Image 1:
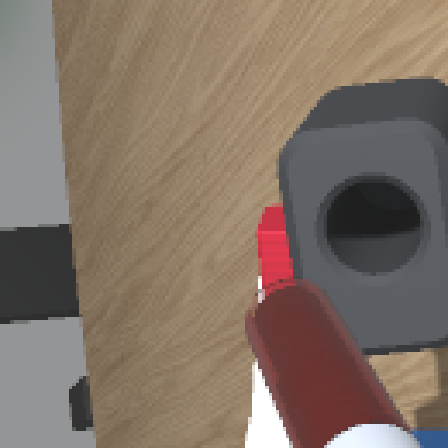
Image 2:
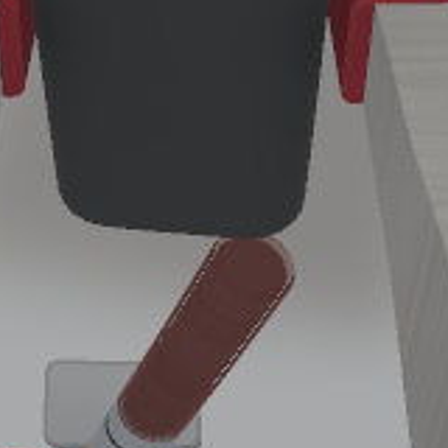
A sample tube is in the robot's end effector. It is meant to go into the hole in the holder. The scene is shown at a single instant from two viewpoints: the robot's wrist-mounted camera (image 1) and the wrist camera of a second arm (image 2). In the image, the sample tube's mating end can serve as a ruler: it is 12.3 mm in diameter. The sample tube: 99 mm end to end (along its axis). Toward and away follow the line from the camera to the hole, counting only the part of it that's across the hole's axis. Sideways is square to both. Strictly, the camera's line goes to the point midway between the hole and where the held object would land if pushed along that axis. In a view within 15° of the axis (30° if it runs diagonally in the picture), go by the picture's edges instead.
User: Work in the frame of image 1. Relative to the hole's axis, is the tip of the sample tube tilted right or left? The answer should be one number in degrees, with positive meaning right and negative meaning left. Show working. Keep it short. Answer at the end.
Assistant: Tip at (289, 319)
30 mm back along its center line: (333, 406)
If it were straight, that would be at (251, 402)
The difference has a component of 77.4 px right
At about 8.82 px/mm, that's 77.4 / 8.82 = 8.8 mm
Its rear end leans asin(8.8 / 30) = 17° that way, so its tip points left
Final answer: -17

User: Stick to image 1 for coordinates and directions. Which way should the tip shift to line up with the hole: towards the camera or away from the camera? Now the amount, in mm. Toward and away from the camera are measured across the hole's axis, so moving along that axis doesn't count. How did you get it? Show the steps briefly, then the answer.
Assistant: Image 1: tip at (289, 319), hole at (372, 230)
Image 2: tip at (255, 261), hole at (191, 95)
Let g be the gap along the axis, d the offset away from image 1's camera, and s the offset to the right in image 1
s ≈ -6.2 mm
In image 1 it looks 14.9 mm out along the axis: 0.26 g + 0.96 d + 0.05 s = 14.9
In image 2 it looks 23.2 mm out along the axis: 0.64 g + 0.7 d + 0.31 s = 23.2
Solving: g = 31.2 mm, d = 7.4 mm
Final answer: 7.4 mm towards

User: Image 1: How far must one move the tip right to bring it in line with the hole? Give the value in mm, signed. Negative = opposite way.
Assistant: 6.2

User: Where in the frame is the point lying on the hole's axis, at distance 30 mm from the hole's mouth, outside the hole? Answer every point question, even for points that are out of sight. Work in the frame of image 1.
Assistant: (353, 286)

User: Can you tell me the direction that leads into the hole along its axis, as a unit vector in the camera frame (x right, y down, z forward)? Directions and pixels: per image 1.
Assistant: [-0.02, -0.32, 0.95]

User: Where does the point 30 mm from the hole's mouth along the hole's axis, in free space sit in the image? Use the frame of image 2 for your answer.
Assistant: (191, 232)

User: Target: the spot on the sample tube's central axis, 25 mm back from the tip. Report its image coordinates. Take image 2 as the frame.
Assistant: (198, 345)

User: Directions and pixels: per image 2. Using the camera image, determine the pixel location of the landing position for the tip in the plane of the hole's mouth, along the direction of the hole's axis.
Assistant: (266, 121)

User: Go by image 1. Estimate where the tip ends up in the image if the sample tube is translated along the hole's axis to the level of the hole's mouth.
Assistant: (318, 256)

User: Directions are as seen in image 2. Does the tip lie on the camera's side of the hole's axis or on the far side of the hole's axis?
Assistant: camera's side

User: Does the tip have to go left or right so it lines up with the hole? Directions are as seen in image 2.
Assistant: left

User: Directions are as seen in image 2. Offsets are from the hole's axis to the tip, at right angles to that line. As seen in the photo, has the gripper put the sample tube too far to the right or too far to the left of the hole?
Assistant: It has put it too far to the right.
